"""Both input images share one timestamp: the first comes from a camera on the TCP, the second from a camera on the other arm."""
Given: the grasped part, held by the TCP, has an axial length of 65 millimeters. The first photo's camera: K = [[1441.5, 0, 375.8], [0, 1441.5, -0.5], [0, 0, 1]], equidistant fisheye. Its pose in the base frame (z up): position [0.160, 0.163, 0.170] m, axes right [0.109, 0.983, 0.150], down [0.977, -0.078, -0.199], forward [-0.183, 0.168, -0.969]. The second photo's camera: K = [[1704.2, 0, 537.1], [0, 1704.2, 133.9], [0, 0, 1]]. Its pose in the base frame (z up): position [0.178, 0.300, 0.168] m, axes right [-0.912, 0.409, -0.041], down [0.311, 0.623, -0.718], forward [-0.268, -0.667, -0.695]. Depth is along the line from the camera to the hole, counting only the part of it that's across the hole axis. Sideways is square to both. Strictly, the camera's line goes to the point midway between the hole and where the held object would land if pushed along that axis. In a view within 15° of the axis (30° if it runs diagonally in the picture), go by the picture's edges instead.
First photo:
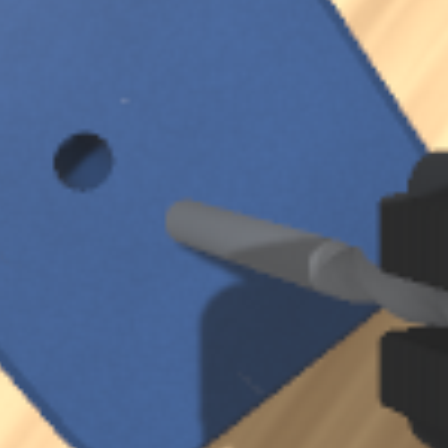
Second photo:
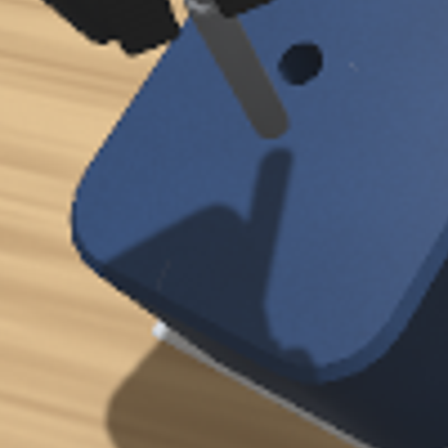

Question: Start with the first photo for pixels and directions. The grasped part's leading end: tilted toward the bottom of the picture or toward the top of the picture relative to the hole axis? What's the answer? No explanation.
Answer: Down
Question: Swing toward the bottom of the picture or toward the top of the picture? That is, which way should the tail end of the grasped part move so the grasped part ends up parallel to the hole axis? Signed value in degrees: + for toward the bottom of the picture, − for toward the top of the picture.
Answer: 8
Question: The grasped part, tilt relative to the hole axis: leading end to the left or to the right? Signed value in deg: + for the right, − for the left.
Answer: -7
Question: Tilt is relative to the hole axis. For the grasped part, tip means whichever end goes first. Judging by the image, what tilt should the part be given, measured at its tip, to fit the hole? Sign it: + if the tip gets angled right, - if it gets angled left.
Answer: 7°
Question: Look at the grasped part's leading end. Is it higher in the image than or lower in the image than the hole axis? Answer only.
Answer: Lower
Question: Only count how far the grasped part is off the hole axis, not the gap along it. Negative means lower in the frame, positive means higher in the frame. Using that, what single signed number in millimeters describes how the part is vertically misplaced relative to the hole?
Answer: -5.1 mm
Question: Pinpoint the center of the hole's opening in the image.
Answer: (83, 162)
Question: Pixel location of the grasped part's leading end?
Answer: (184, 220)
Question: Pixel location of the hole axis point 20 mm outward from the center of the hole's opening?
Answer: (134, 223)
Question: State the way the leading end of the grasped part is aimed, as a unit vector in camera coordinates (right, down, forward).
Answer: [-0.48, 0.02, 0.88]
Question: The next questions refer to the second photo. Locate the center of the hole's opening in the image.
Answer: (300, 63)
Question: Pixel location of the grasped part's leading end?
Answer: (272, 124)
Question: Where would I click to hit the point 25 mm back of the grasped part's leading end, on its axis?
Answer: (214, 16)
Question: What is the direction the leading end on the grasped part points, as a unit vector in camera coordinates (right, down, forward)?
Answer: [0.08, 0.40, 0.91]
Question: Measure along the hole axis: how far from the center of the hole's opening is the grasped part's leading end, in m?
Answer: 0.0041 m
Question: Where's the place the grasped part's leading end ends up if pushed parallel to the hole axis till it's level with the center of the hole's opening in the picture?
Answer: (287, 140)
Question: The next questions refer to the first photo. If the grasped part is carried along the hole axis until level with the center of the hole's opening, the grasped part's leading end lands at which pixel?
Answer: (172, 208)
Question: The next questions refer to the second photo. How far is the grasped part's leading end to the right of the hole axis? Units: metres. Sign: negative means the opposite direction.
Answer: -0.0067
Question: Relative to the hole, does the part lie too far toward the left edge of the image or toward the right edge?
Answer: It lies too far toward the left edge.
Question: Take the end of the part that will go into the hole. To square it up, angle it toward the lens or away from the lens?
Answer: Toward the lens
